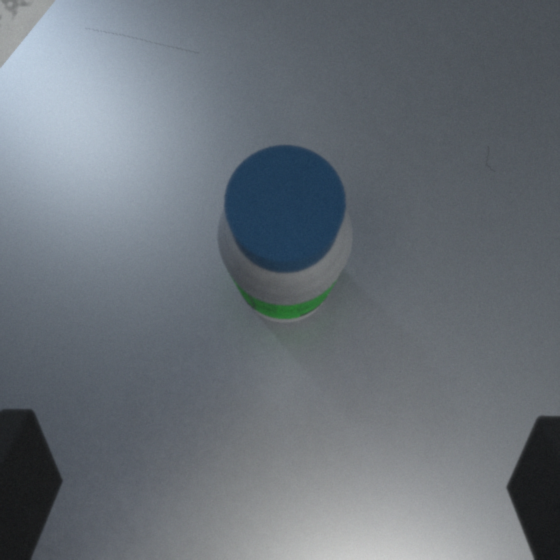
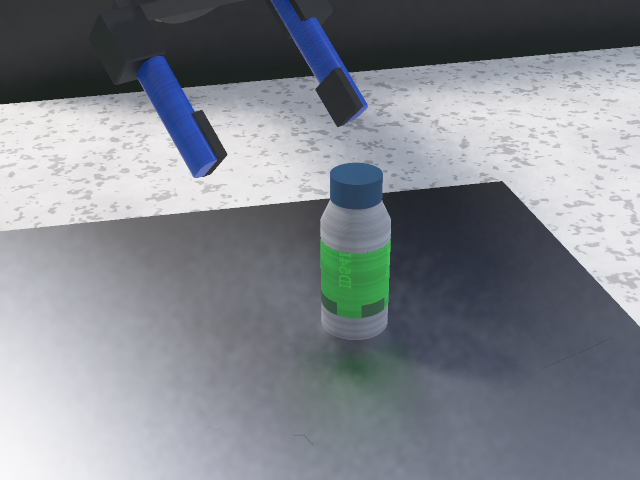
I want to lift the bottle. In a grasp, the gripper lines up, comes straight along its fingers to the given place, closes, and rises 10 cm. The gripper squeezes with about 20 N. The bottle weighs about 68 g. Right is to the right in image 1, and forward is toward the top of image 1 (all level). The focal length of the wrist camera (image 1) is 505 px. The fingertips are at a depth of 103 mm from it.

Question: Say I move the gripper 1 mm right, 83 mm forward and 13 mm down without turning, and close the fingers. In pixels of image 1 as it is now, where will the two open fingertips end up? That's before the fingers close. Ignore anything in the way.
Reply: [100, 105] and [473, 107]

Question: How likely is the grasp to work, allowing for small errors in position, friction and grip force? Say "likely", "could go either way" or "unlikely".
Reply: could go either way

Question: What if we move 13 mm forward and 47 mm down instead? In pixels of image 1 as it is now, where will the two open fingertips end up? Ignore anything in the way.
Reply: [125, 377] and [444, 381]

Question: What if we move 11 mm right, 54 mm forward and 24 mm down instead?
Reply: [145, 223] and [502, 226]
